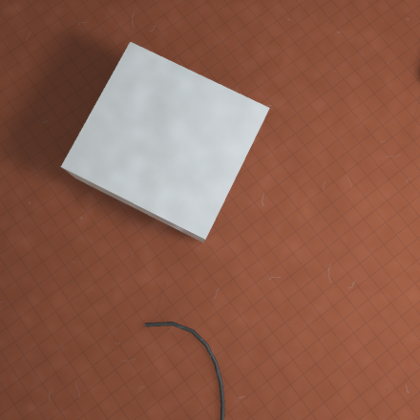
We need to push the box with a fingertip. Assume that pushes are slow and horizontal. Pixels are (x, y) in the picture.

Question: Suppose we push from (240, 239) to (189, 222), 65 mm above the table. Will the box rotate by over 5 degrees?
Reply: Yes.
